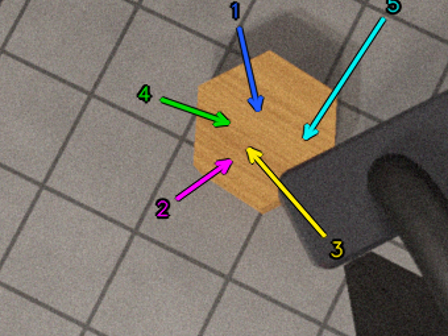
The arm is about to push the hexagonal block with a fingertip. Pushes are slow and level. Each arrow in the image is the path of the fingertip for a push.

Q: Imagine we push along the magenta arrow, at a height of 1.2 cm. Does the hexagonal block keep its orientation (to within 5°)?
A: Yes.
